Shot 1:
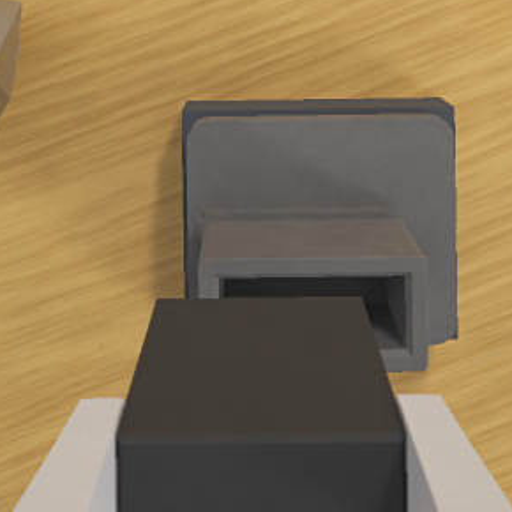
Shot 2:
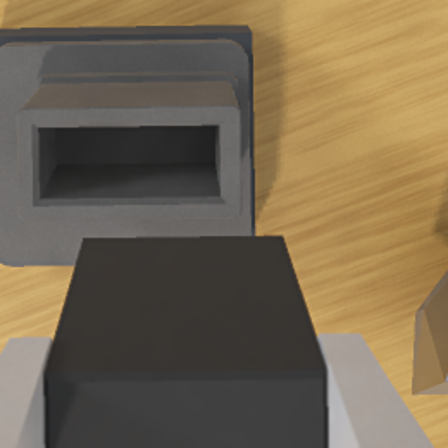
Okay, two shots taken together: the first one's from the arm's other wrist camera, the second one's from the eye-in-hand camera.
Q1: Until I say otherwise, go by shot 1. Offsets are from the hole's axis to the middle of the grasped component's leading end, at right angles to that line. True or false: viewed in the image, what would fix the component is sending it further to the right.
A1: True
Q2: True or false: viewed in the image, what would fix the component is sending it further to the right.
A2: True
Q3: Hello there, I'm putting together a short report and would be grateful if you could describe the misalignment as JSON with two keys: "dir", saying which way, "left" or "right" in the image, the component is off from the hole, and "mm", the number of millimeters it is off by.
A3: {"dir": "left", "mm": 12.9}
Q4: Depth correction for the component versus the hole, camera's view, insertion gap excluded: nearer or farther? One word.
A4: farther
